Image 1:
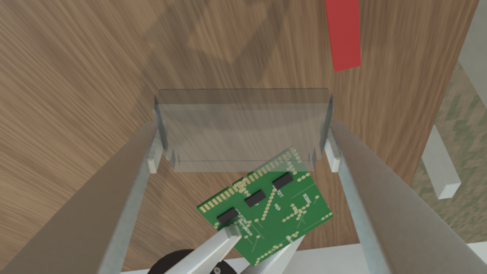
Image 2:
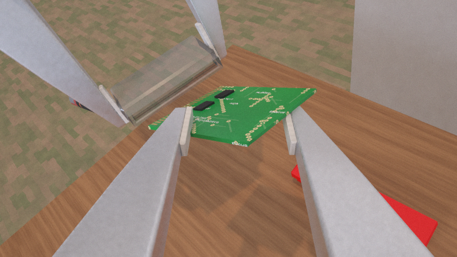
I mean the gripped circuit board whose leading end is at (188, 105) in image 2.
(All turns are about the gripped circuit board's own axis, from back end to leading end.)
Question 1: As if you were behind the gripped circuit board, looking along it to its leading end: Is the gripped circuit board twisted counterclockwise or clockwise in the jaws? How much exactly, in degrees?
17° counterclockwise
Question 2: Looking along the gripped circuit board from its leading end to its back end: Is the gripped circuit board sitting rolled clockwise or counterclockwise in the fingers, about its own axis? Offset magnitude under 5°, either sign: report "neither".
Clockwise
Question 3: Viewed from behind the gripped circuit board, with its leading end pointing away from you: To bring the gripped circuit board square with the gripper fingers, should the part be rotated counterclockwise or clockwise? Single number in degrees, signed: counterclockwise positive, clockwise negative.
-17
